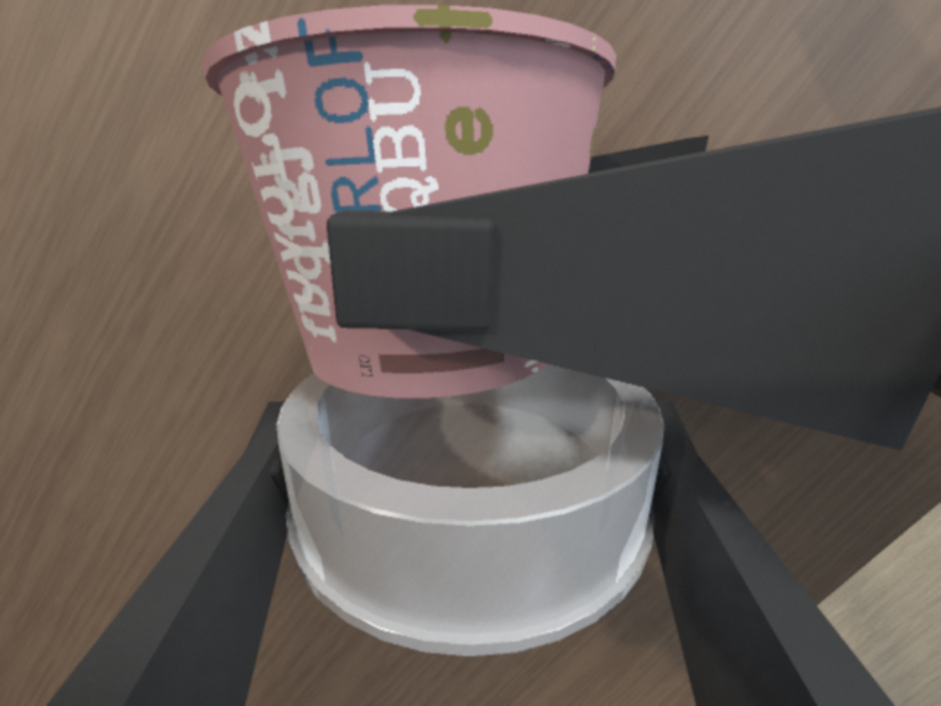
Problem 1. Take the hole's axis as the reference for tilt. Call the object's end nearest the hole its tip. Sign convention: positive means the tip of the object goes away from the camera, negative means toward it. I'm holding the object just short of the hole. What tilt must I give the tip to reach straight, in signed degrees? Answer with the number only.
1.8
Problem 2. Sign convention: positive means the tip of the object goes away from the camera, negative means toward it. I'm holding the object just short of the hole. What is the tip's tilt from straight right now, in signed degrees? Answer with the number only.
-1.8
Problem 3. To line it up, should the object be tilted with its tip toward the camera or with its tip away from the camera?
Tilt it 1.8° with its tip away from the camera.
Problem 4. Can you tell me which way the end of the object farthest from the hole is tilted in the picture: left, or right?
Left
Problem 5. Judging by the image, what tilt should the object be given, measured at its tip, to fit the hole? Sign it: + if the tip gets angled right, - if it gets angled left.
-2.0°
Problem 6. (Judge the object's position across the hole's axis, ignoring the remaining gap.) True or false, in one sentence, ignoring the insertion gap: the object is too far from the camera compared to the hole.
True, it is too far from the camera.
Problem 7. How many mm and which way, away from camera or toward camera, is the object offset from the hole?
7.5 mm away from the camera.
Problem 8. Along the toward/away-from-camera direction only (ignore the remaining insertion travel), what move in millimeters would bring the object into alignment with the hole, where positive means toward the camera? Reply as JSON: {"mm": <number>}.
{"mm": 7.5}
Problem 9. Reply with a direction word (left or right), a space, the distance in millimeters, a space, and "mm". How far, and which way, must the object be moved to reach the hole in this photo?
right 7.4 mm
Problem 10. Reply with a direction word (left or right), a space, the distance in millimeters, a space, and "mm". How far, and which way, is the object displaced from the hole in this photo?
left 7.4 mm
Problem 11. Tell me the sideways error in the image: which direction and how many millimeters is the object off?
Left, 7.4 mm
